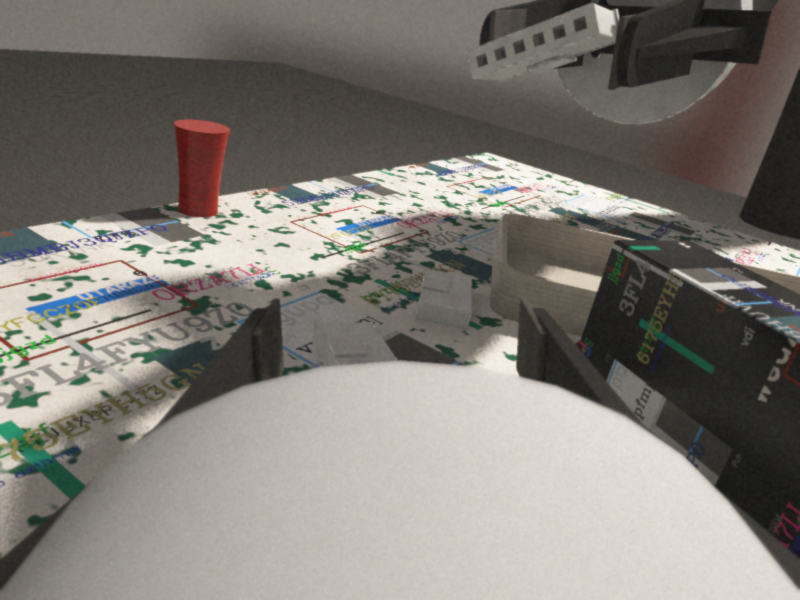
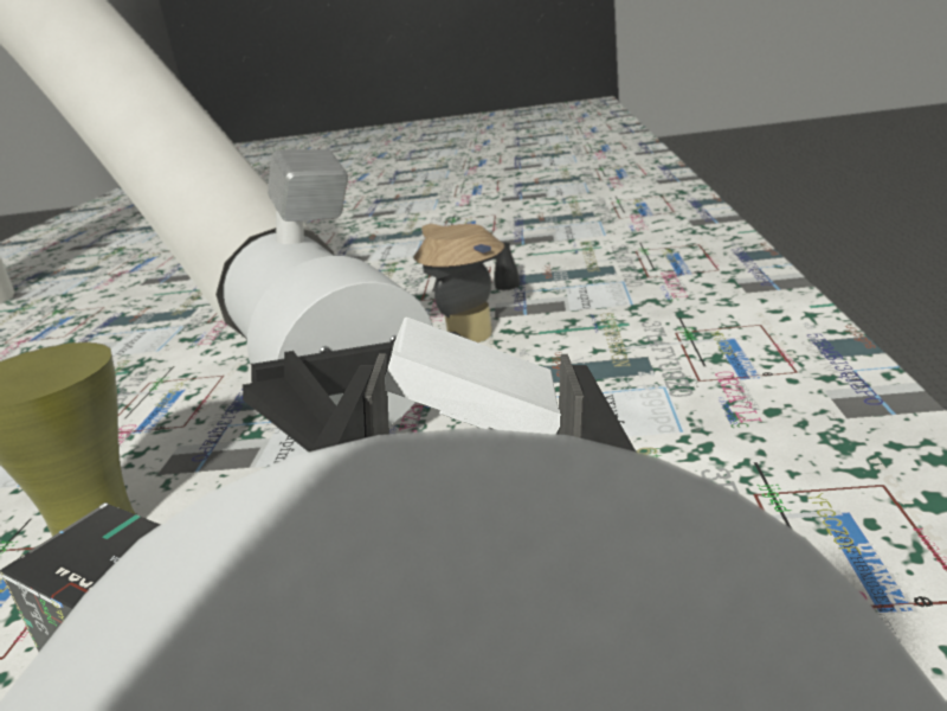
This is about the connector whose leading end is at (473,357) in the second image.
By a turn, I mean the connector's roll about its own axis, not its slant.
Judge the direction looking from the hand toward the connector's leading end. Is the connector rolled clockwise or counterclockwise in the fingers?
Clockwise
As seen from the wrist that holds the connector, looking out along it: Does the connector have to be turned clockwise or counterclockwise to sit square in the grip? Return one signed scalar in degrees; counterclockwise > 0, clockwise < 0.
22
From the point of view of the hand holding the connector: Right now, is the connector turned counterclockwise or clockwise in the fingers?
Clockwise
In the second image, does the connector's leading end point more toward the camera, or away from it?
Away
